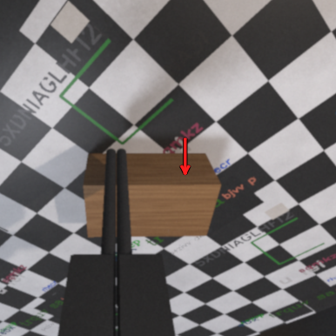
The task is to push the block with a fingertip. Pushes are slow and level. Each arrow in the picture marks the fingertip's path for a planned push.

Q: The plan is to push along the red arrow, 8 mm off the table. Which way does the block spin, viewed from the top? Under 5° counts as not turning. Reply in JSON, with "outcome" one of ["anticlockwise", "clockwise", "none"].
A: {"outcome": "clockwise"}
